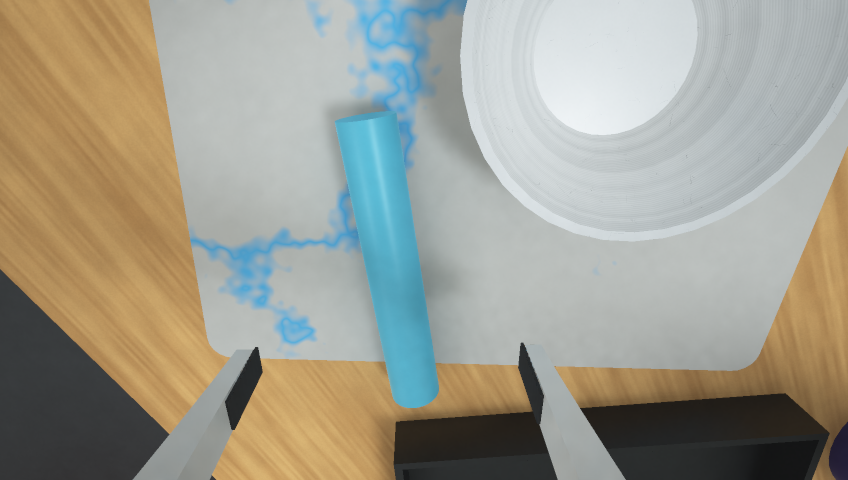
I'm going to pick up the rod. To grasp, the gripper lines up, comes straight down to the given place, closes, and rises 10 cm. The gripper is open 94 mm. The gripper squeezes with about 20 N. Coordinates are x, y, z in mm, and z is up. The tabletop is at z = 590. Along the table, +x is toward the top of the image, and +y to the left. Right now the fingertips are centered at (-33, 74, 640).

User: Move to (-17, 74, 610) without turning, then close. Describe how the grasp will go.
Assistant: It slips out of the fingers as they lift.

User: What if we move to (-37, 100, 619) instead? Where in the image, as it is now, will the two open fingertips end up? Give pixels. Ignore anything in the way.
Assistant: (213, 335) and (443, 331)

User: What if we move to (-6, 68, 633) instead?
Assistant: (271, 283) and (536, 279)
